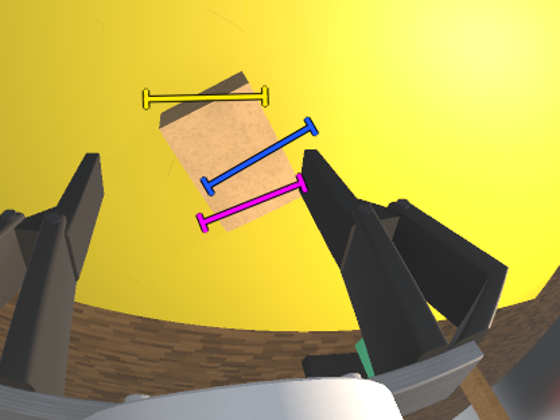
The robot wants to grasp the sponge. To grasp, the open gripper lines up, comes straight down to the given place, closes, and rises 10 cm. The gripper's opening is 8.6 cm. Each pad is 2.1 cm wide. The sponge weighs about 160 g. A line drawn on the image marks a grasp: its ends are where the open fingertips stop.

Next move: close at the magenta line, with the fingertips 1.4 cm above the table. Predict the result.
It's held firmly, and lifts cleanly.
